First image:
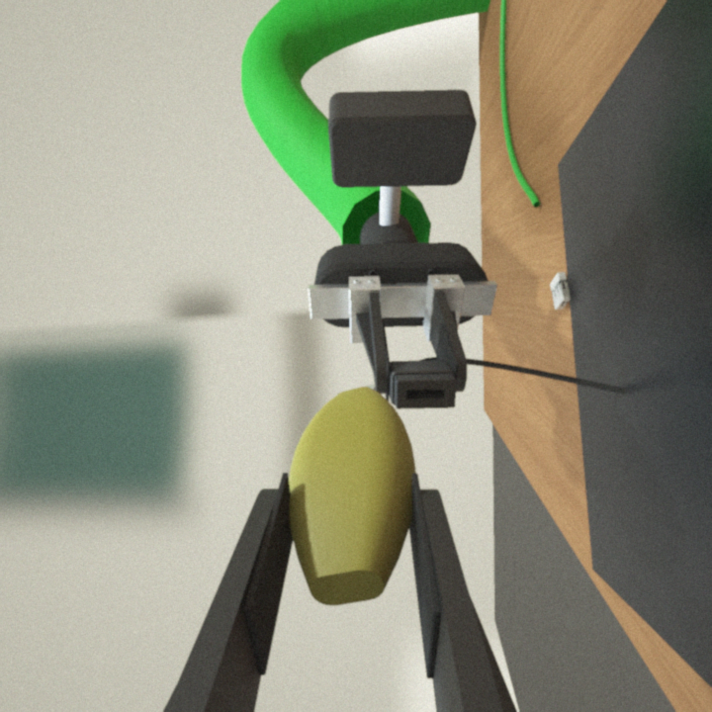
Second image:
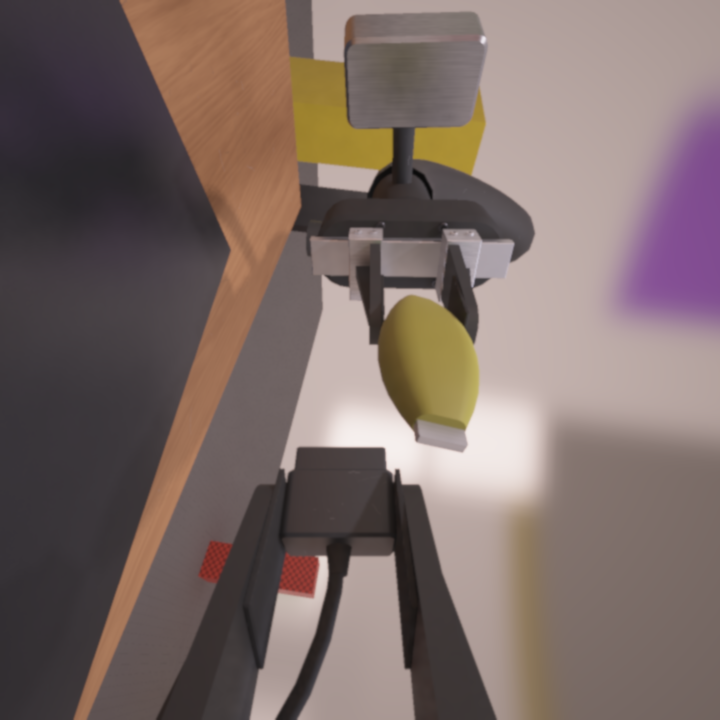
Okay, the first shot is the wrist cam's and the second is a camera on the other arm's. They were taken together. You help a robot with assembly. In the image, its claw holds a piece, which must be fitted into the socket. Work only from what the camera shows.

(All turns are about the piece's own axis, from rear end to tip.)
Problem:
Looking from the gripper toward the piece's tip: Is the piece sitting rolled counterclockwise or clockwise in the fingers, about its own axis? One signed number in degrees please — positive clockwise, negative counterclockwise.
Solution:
-16
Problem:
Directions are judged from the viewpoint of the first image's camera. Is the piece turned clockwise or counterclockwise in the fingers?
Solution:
counterclockwise
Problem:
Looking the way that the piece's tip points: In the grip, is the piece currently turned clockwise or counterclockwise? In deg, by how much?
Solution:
16° counterclockwise
